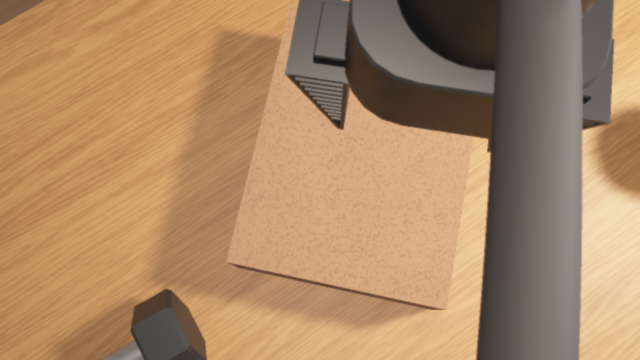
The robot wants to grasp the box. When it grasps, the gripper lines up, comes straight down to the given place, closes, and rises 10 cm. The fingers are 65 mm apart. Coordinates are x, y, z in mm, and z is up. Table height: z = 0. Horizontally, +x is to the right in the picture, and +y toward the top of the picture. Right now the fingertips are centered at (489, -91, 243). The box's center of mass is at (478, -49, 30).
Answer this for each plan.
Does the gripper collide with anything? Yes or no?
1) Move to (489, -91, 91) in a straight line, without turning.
No
